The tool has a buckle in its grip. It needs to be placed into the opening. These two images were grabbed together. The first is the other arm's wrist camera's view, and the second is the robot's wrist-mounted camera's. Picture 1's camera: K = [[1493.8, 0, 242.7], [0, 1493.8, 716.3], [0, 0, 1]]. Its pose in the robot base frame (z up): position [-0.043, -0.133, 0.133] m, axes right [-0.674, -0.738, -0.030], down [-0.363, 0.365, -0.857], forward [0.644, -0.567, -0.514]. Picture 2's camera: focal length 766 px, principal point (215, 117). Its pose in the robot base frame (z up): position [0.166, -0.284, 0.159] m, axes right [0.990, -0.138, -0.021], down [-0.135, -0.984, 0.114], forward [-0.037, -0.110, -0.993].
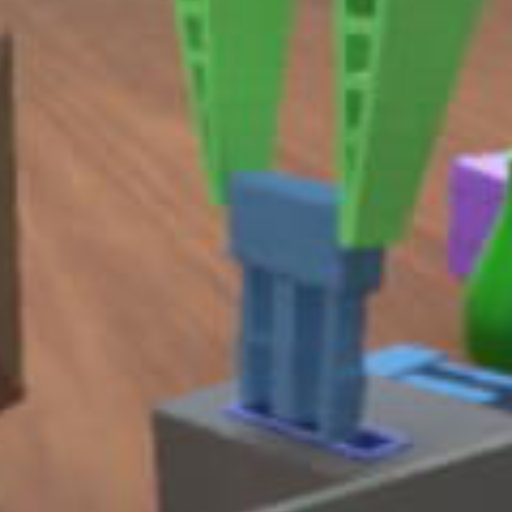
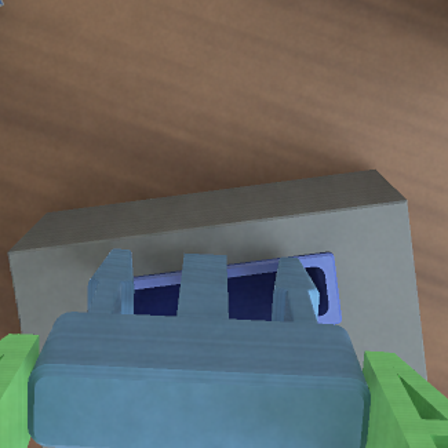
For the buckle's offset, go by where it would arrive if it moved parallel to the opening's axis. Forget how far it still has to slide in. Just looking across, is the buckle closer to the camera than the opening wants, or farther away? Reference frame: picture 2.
closer
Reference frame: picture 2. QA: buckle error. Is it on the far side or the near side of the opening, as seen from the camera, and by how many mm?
Near side, 6.0 mm
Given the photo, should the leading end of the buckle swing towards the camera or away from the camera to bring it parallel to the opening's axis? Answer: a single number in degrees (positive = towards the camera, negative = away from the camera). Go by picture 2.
-4
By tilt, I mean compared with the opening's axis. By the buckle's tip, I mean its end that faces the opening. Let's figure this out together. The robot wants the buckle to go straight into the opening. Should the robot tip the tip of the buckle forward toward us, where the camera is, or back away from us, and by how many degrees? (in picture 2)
Back away from us, 4 degrees.
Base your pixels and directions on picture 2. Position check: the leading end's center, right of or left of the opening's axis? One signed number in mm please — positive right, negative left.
-3.3
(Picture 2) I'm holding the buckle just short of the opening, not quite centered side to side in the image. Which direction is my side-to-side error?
Leftward.
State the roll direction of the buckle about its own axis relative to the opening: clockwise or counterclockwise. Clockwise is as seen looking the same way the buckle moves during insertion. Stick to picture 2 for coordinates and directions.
Clockwise
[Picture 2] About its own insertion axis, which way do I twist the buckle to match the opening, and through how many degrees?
Counterclockwise, through 11 degrees.
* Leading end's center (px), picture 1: (297, 418)
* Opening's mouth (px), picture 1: (314, 423)
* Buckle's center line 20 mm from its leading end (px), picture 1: (300, 313)
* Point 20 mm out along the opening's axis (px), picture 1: (313, 322)
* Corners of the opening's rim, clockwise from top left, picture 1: (234, 407), (266, 396), (399, 440), (366, 453)
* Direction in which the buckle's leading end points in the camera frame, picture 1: [-0.01, 0.88, 0.47]
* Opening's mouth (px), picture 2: (221, 303)
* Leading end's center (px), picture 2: (204, 274)
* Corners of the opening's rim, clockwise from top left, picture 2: (113, 292), (323, 265), (330, 314), (121, 341)
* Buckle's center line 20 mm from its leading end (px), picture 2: (202, 327)
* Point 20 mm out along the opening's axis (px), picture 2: (220, 351)
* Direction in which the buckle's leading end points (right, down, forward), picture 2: [0.00, -0.18, 0.98]
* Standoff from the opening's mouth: 3.2 mm
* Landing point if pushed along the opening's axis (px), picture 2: (205, 268)
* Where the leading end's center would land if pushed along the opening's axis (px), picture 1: (297, 434)
